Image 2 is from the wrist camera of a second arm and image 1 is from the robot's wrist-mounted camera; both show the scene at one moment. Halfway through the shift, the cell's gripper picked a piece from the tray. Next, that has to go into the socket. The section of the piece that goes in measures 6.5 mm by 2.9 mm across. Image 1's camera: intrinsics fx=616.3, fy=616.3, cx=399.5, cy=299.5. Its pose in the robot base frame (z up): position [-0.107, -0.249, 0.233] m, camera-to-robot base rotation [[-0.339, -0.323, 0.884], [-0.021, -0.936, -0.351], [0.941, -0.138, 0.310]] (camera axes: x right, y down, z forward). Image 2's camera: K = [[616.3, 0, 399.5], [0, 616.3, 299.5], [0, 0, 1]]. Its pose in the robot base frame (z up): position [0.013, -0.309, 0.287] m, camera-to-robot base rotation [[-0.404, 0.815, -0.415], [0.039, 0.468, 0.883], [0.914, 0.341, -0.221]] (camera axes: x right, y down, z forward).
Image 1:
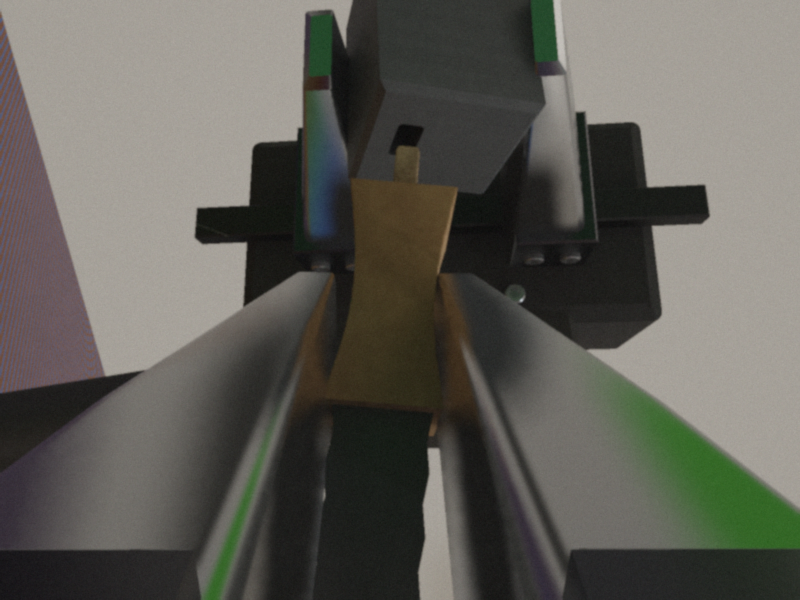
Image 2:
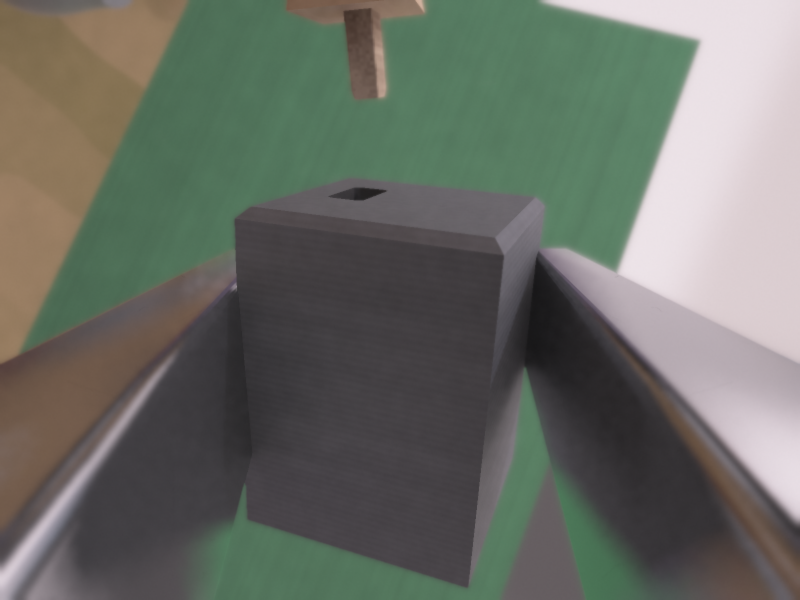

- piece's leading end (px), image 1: (407, 159)
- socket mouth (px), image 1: (405, 141)
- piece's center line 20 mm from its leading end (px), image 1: (394, 303)
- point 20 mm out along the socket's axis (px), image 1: (412, 264)
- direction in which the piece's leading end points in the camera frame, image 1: [0.08, -0.92, 0.37]
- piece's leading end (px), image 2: (370, 98)
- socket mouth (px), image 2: (358, 193)
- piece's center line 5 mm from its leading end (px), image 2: (365, 49)
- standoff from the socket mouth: 9.0 mm
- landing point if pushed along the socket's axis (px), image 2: (367, 181)
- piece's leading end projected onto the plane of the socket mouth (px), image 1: (404, 103)
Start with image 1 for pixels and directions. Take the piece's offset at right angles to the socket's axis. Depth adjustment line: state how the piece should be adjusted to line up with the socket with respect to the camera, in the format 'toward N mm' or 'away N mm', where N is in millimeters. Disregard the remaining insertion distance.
away 8.1 mm
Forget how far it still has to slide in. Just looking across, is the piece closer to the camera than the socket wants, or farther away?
closer
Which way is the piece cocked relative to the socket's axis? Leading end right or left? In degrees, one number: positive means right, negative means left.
7
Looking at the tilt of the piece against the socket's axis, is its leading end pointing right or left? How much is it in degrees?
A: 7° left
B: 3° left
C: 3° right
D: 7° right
D
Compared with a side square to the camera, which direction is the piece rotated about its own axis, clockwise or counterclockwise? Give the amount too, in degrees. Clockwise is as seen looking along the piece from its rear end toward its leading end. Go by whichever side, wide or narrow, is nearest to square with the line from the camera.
counterclockwise, 1°
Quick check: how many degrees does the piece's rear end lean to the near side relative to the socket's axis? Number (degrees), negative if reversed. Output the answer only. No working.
0
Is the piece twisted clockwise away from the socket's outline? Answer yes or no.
No
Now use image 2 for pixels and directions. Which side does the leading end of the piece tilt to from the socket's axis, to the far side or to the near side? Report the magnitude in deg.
near side, 1°
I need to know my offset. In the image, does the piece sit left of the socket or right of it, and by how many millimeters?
Right of it, 0.9 mm
